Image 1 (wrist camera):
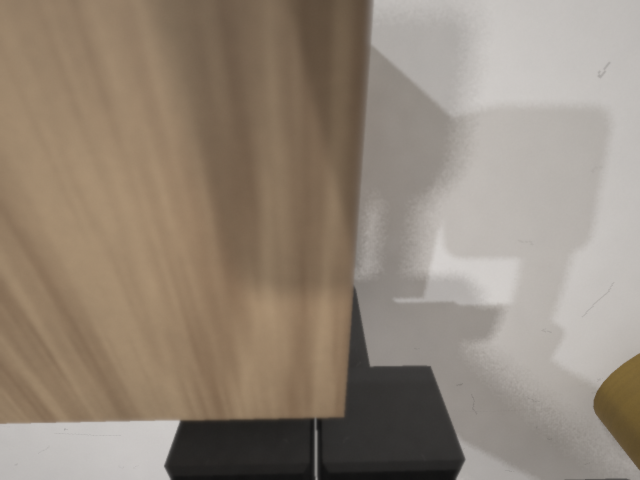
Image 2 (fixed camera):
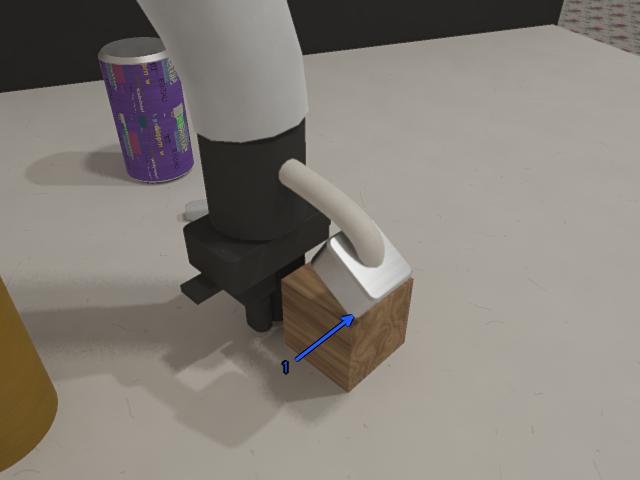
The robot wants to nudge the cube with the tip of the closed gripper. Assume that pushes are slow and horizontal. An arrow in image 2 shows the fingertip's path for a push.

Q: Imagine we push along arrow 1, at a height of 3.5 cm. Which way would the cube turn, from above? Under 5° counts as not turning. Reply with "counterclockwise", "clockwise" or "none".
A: counterclockwise
